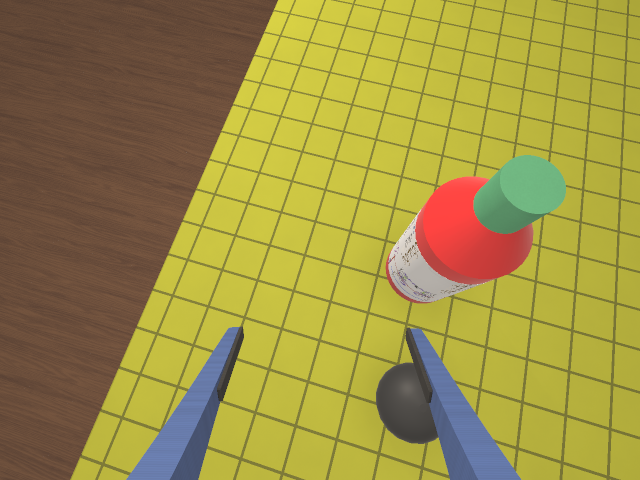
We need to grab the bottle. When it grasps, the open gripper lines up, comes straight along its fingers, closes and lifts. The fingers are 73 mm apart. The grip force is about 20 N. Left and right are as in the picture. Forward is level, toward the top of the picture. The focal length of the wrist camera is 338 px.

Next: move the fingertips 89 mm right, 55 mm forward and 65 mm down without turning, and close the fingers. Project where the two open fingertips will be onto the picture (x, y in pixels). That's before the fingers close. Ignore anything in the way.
[400, 250] and [508, 251]

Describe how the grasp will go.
It's held firmly, and lifts cleanly.
